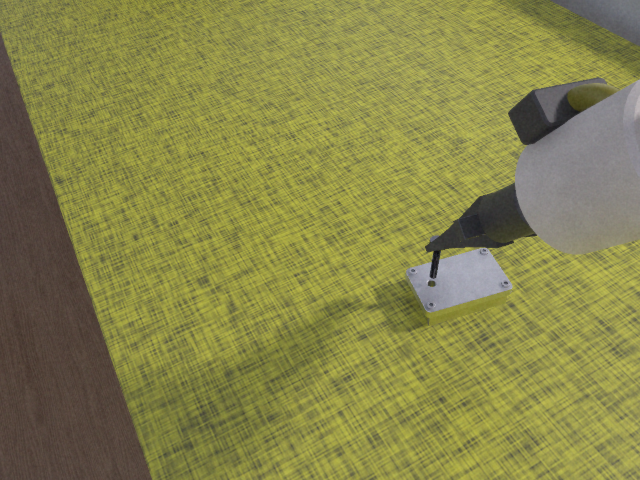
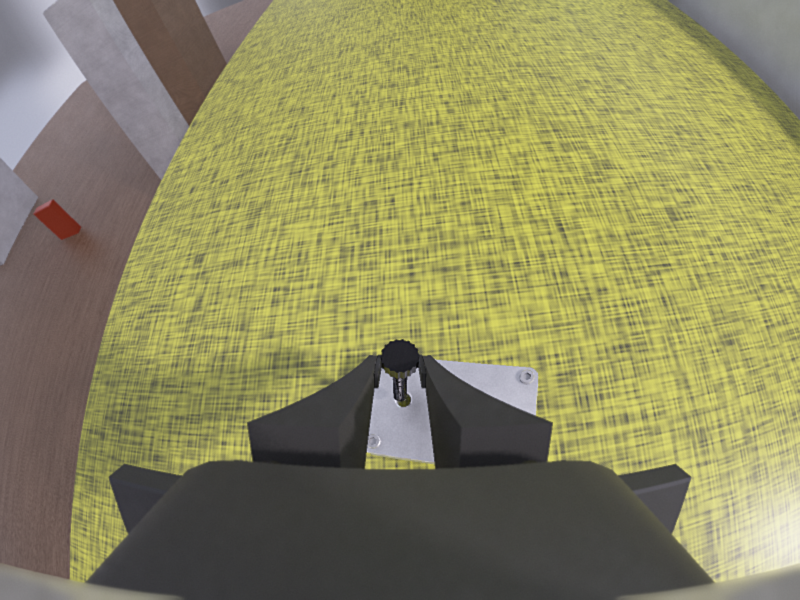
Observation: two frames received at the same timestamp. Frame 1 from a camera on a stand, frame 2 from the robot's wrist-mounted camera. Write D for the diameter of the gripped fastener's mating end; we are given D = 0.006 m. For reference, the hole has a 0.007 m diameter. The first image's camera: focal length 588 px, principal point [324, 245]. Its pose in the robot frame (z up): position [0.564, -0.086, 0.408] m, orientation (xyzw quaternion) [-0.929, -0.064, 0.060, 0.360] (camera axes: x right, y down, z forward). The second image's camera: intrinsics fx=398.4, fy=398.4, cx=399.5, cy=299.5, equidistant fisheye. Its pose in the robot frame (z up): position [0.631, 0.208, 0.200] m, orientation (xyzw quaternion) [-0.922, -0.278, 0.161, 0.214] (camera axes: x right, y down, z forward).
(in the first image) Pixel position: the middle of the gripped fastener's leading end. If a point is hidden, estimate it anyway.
[432, 276]
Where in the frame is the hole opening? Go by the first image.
[431, 283]
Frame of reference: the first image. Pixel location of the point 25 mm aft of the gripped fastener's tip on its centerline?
[437, 251]
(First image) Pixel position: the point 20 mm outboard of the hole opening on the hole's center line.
[433, 267]
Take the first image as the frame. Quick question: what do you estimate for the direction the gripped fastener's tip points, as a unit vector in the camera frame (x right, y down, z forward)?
[-0.03, 0.82, 0.57]
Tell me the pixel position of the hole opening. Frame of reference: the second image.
[403, 399]
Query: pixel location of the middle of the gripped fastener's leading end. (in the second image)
[400, 396]
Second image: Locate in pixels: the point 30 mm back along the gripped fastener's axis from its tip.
[400, 363]
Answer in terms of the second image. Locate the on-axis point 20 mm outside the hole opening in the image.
[395, 387]
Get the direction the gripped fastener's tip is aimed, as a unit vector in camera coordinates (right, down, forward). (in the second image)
[0.00, 0.62, 0.79]
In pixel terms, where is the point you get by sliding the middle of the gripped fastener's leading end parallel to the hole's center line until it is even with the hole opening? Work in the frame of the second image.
[403, 401]
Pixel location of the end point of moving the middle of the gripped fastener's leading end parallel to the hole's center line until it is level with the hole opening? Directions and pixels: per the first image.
[432, 283]
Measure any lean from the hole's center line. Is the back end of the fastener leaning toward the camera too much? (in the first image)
No
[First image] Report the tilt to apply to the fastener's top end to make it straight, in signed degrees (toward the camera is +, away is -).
+13°
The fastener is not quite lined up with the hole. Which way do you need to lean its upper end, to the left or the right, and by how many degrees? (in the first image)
To the left, 3°
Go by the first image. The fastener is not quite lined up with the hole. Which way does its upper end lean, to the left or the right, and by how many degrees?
To the right, 3°
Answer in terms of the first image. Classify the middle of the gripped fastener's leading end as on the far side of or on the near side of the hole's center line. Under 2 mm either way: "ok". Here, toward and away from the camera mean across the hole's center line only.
ok
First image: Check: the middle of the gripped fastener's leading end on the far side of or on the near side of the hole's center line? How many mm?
Near side, 0.6 mm
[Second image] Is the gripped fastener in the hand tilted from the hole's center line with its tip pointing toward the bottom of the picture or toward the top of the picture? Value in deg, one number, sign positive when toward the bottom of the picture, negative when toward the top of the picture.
+8
